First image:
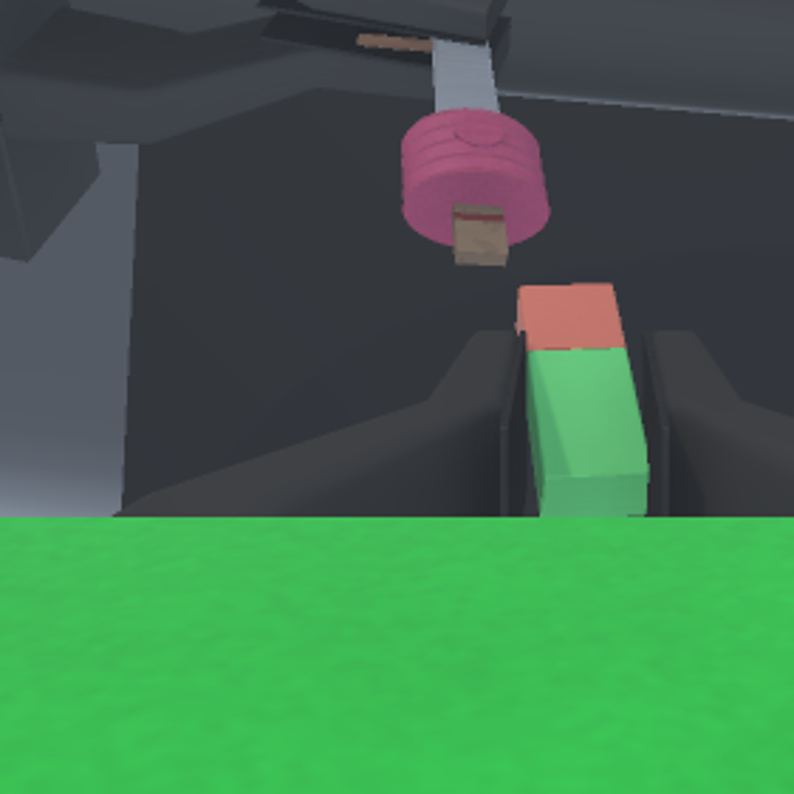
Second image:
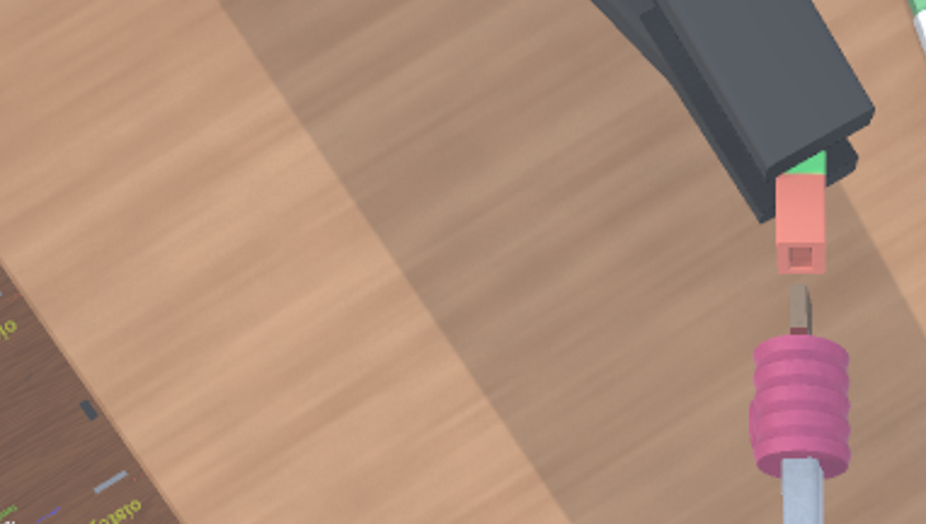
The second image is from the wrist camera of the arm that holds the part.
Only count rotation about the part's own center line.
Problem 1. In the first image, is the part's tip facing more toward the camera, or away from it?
Toward
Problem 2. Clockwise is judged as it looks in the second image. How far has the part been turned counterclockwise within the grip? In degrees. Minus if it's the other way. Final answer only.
6
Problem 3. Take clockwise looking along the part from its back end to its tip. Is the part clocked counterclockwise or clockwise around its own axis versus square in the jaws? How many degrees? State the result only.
Counterclockwise, 6 degrees
